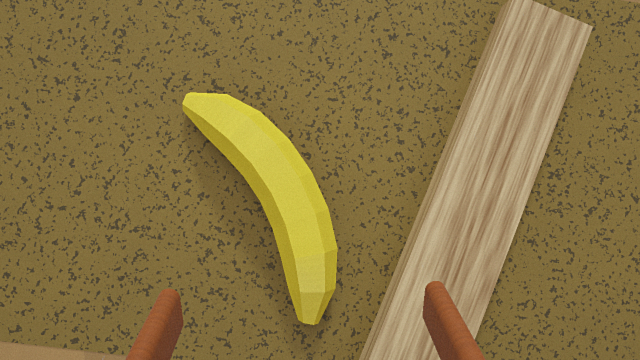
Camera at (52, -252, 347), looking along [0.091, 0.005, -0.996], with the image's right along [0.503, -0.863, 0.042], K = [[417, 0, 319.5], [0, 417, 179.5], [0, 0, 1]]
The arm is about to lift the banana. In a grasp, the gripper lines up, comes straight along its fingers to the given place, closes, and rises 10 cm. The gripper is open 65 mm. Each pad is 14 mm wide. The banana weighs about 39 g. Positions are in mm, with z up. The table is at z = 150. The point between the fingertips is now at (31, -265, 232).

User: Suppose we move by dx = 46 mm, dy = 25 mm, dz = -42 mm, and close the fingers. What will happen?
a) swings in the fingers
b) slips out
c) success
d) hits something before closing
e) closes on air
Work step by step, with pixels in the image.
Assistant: Open fingertips: (221, 142) and (392, 139)
Their height above the table: 40 mm
Way in: clear.
Between the pads: nothing. They close 16 mm short of it.
Answer: e
